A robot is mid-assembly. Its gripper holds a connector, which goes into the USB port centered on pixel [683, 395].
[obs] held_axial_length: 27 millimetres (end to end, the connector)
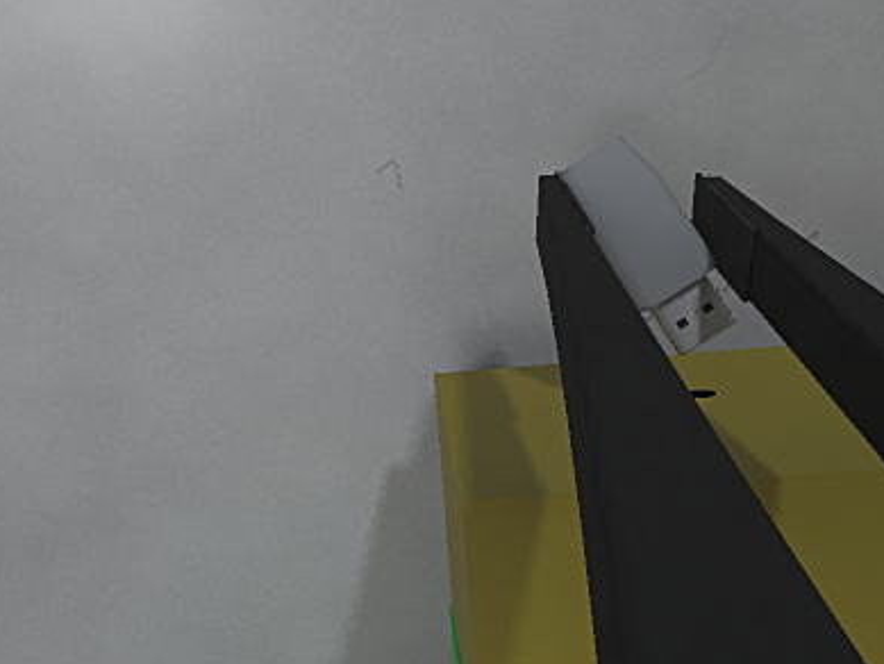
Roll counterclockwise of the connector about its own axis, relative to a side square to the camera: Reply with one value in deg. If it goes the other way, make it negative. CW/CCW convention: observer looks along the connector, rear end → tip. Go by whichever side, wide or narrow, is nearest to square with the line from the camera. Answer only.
9
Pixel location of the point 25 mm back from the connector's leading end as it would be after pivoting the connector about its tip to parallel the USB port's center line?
x=699, y=139
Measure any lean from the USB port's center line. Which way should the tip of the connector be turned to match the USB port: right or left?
Left
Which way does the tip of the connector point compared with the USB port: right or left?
Right
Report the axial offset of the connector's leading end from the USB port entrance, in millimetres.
12.4 mm
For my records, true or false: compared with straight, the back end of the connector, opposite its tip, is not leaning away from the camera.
False
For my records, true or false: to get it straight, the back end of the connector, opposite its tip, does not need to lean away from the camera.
True
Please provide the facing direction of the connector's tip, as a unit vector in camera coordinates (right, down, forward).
[0.52, 0.84, -0.17]
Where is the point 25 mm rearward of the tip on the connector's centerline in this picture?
x=595, y=167
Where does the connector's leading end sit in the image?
x=708, y=338
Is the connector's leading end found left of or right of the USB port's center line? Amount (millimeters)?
right, 3.5 mm
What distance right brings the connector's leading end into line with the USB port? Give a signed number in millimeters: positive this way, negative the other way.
-3.5
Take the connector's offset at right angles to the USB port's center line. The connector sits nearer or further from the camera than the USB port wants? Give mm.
Nearer, 12.9 mm.
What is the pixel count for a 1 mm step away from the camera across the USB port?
2.7
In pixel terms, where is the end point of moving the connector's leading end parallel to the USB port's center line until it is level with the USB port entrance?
x=712, y=434
